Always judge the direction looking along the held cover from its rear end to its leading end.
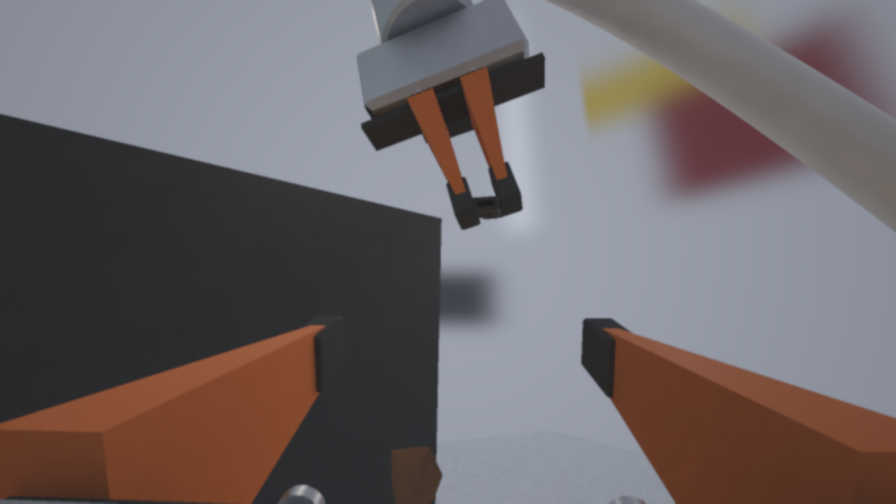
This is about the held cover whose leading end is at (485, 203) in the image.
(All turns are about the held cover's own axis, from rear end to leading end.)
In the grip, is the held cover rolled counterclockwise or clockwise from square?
counterclockwise
